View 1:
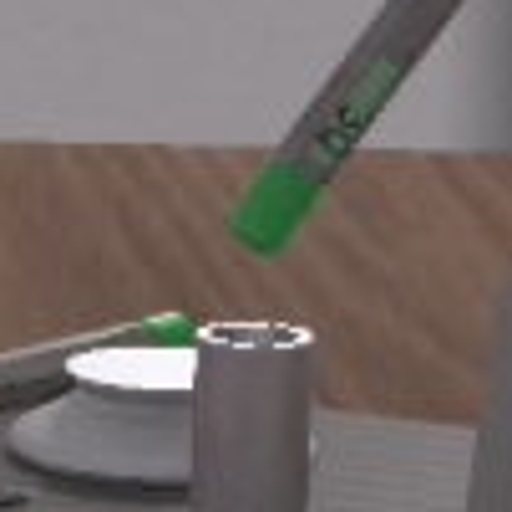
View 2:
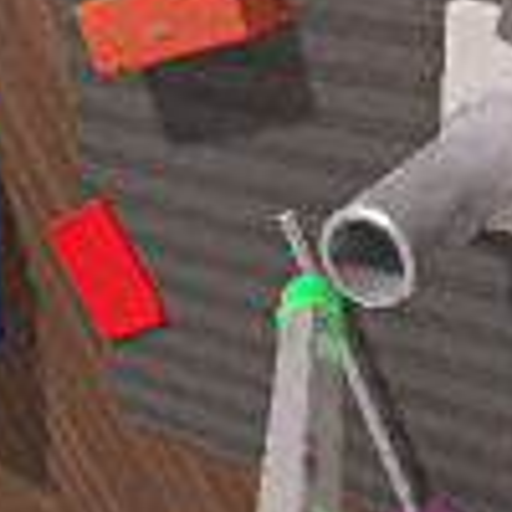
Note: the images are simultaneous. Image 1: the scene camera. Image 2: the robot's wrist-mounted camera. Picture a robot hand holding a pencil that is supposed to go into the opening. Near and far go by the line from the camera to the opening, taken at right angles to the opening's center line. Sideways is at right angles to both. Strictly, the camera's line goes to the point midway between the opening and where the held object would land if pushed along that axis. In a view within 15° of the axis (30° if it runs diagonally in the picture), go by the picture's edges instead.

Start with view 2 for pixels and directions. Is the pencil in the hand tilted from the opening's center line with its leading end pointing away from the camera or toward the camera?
Away
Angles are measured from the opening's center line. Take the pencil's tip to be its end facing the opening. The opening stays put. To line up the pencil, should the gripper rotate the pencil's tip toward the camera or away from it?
Rotate the tip 32° toward the camera.
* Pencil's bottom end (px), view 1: [246, 240]
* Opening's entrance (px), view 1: [254, 334]
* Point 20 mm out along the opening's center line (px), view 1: [259, 189]
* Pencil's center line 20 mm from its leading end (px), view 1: [333, 123]
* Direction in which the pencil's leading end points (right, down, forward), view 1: [-0.59, 0.80, 0.09]
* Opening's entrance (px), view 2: [365, 260]
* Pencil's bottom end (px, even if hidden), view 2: [311, 302]
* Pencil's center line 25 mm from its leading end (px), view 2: [308, 362]
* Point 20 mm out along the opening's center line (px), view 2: [290, 320]
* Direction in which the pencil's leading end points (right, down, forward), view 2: [0.12, -0.21, 0.97]
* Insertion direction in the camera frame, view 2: [0.62, -0.37, 0.69]
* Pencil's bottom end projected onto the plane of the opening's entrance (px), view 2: [358, 264]
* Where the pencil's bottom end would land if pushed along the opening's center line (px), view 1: [243, 334]
